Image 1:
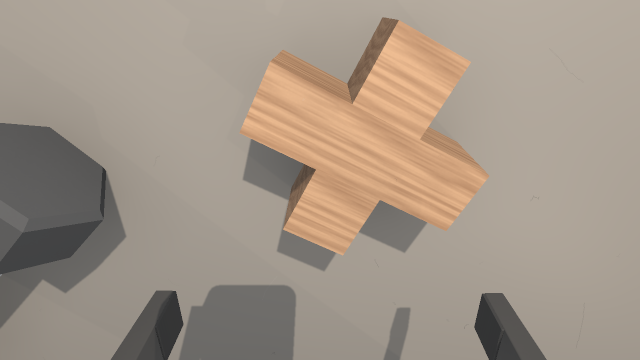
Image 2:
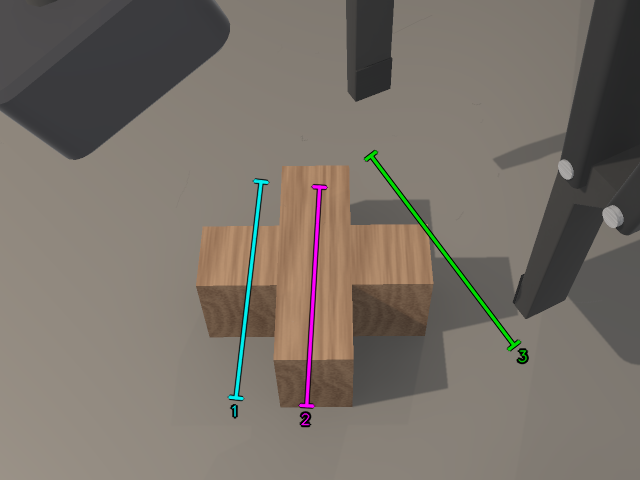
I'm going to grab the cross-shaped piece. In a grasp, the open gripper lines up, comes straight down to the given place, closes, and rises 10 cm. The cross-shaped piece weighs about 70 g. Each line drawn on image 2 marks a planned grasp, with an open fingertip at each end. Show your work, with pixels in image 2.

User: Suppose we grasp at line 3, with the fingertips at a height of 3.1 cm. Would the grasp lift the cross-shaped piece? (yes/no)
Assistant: Open fingertips: (370, 155) and (514, 345)
Way in: clear.
The fingers overlap it by 0.4 cm from their tips.
They meet a corner or a slope.
That's too steep for friction to hold.
Answer: no
